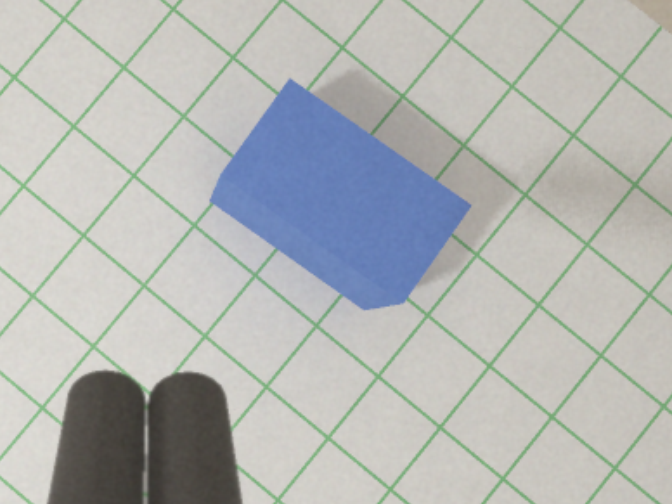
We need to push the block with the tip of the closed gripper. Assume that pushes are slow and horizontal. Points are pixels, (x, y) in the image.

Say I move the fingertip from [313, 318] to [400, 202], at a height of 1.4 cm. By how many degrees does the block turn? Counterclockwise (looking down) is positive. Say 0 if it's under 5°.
52
